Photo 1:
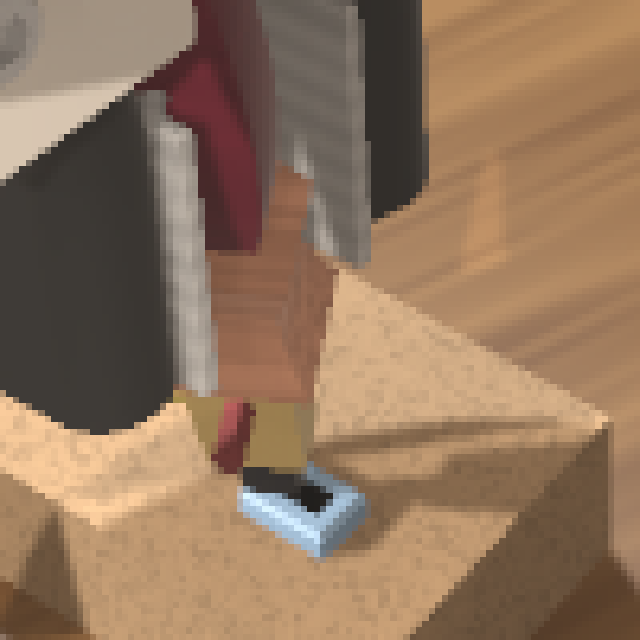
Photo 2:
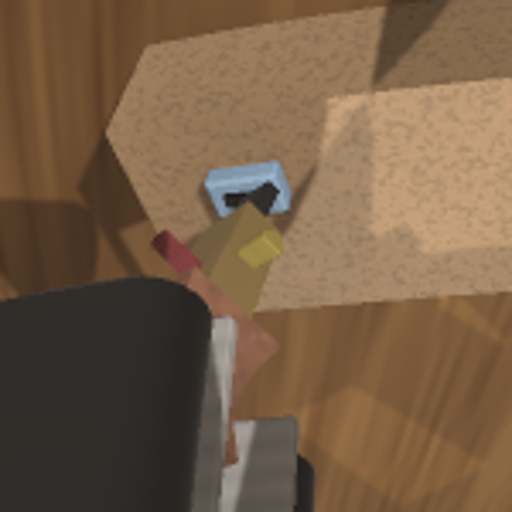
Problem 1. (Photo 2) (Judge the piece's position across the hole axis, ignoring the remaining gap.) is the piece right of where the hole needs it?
yes
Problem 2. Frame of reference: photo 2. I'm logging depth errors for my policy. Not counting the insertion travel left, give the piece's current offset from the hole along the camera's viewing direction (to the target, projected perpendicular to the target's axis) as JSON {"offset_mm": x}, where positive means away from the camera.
{"offset_mm": -1}
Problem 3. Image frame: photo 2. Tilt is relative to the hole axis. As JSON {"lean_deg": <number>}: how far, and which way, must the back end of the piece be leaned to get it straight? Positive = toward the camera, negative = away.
{"lean_deg": -5.1}
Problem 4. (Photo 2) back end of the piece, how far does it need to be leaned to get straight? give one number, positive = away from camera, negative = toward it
+5.1°
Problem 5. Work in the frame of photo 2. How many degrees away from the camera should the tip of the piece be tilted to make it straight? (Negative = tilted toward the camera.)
-5.1°
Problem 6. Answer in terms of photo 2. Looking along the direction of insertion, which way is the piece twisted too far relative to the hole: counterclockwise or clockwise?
counterclockwise
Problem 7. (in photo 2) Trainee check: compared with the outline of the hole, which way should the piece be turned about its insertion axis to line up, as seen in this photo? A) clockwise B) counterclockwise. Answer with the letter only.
A
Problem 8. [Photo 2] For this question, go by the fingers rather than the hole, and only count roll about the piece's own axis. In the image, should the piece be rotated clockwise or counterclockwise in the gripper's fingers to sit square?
clockwise
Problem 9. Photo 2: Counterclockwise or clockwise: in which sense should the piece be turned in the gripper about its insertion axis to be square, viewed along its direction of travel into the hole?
Clockwise
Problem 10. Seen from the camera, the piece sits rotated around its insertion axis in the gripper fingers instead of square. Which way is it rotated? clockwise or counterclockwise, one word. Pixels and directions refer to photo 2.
counterclockwise
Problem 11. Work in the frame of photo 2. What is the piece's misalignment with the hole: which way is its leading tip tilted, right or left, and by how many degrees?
Right, 7.5 degrees
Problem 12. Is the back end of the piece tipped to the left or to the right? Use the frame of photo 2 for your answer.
left
